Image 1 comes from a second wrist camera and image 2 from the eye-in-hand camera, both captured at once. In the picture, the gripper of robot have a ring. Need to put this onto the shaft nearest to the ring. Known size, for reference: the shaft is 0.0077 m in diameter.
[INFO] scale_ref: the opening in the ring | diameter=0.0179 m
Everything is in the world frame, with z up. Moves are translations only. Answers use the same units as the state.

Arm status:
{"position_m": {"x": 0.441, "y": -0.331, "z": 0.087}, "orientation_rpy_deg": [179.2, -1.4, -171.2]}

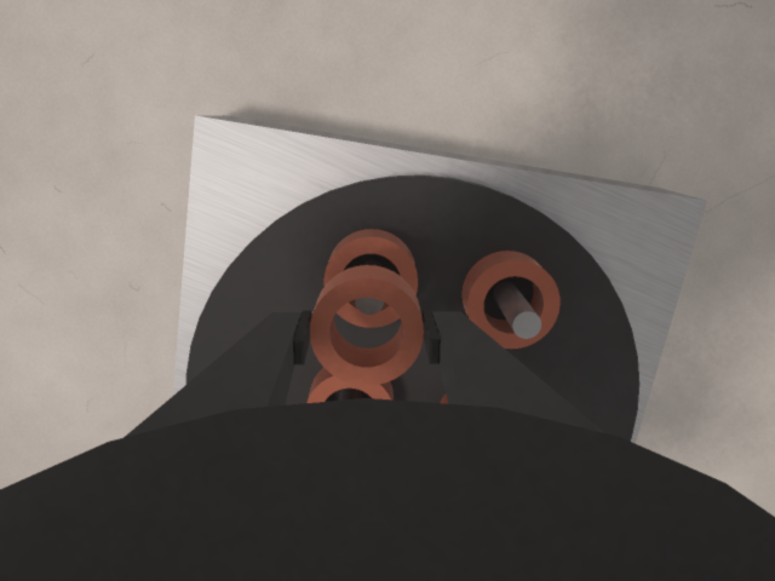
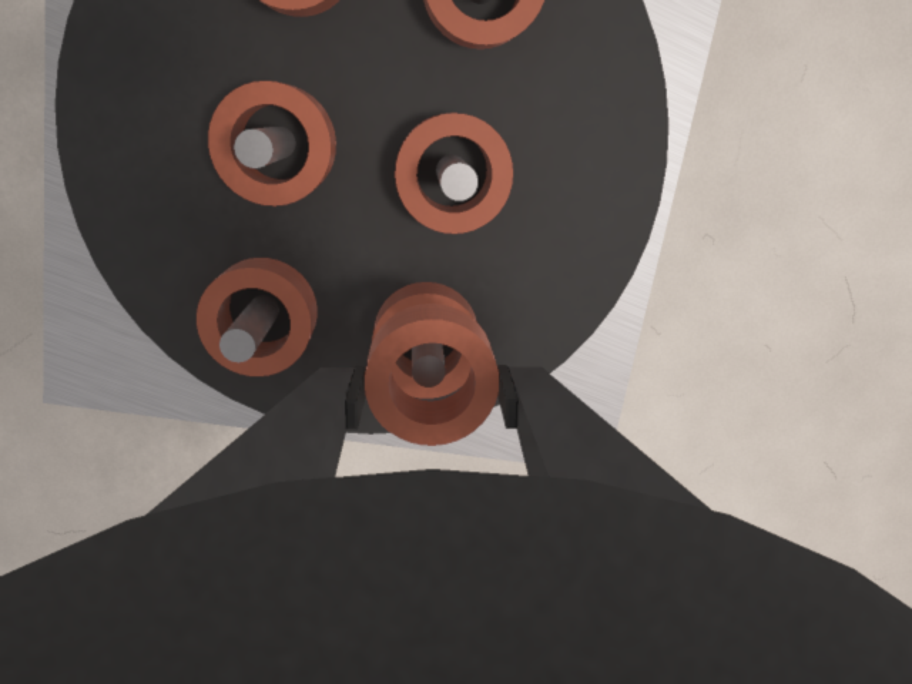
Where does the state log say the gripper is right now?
{"x": 0.441, "y": -0.331, "z": 0.087}
